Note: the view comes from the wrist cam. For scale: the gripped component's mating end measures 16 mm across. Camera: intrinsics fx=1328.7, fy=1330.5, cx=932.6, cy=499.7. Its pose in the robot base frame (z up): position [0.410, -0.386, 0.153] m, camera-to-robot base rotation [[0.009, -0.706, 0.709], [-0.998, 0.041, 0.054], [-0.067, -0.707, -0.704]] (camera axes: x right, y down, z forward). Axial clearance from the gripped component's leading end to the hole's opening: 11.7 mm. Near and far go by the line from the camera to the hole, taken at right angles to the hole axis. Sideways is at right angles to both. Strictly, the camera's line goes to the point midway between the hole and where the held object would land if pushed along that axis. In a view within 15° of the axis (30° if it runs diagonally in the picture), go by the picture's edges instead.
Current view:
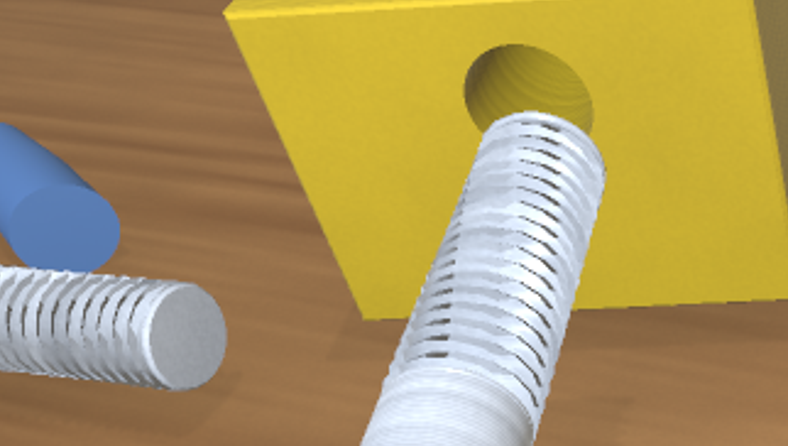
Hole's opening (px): [529, 104]
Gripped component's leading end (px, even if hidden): [544, 163]
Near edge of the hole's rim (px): [550, 53]
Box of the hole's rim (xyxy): [463, 44, 593, 160]
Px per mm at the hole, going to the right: 8.2
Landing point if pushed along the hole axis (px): [563, 117]

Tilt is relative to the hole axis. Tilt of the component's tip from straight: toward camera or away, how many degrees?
Toward, 3°

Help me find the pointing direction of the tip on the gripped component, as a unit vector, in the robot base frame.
[1.00, 0.00, 0.06]

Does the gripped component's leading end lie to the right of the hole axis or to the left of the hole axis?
Right

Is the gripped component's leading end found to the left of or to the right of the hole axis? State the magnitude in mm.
Right, 4.5 mm

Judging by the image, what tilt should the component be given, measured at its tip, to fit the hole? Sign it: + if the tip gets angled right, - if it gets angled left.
2°

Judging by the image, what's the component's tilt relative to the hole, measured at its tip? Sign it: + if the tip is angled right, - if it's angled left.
-2°

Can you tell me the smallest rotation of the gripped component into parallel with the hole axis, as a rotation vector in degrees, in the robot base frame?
[0, 3, 0]

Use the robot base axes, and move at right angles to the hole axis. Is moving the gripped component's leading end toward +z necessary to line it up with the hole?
Yes
